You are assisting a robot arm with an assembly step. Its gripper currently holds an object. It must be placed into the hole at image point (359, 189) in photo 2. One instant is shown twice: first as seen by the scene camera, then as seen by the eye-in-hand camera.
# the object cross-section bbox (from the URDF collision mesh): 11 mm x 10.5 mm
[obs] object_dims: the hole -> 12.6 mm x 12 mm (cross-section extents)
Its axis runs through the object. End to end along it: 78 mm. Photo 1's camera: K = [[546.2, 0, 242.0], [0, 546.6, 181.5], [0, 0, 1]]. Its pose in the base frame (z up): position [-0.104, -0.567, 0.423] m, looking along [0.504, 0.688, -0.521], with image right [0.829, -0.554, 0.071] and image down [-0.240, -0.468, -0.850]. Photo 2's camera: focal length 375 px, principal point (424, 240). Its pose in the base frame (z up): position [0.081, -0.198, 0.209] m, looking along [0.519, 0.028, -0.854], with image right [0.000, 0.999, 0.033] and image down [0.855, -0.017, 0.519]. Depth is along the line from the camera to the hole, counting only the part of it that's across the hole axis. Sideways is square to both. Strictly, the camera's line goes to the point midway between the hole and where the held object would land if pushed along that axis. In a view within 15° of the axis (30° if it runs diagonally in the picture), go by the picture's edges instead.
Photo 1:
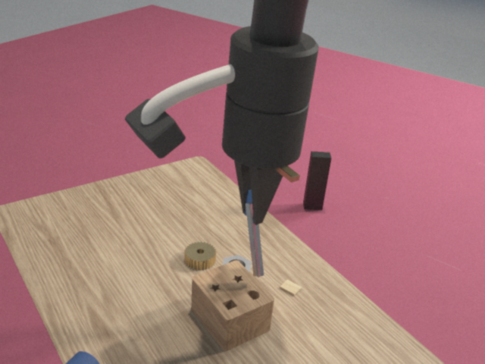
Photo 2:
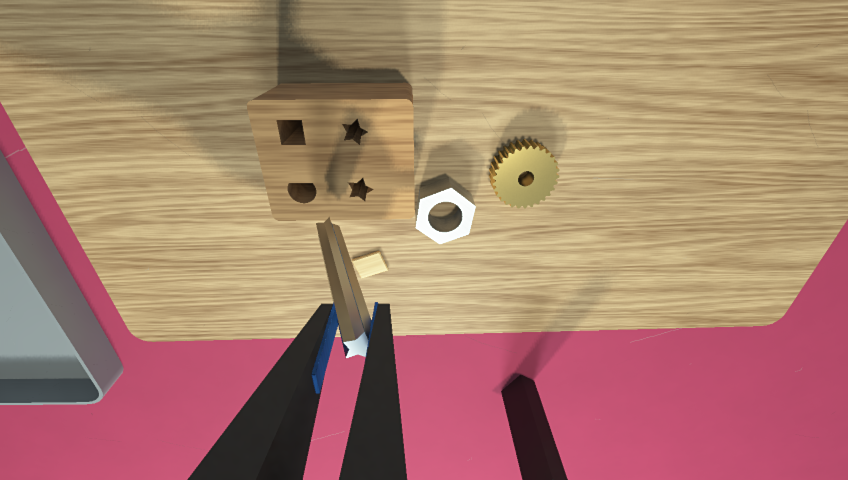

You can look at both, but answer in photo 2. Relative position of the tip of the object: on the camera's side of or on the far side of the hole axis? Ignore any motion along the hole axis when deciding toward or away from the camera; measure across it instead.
Far side
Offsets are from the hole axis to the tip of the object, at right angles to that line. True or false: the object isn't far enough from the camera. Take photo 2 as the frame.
False
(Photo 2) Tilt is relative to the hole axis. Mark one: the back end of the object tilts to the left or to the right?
right
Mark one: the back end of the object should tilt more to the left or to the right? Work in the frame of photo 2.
left
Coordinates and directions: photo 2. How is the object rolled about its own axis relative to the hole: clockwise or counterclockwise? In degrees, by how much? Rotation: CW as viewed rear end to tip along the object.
0°
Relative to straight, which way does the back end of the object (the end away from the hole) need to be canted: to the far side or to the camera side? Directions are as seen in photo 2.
Far side
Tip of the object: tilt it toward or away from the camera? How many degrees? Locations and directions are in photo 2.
Toward, 7°
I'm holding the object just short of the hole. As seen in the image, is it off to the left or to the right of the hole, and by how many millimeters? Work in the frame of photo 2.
To the left, 8.8 mm
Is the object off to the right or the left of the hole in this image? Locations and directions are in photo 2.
The left
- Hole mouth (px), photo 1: (237, 278)
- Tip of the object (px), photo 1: (258, 275)
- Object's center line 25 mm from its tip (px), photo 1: (256, 252)
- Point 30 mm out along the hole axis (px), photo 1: (239, 256)
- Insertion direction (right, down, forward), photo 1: [-0.07, 0.85, 0.52]
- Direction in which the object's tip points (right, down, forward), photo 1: [0.11, 0.95, 0.29]
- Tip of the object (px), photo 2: (326, 227)
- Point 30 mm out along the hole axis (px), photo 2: (351, 219)
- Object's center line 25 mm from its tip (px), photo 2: (334, 255)
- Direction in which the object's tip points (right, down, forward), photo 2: [-0.34, -0.48, 0.81]
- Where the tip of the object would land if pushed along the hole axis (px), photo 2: (331, 217)
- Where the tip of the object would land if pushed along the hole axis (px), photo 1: (257, 283)
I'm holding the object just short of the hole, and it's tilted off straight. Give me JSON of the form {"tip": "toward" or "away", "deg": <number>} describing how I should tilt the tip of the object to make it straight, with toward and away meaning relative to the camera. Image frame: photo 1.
{"tip": "away", "deg": 14}
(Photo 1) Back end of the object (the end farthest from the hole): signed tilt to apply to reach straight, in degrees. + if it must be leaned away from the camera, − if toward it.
-14°
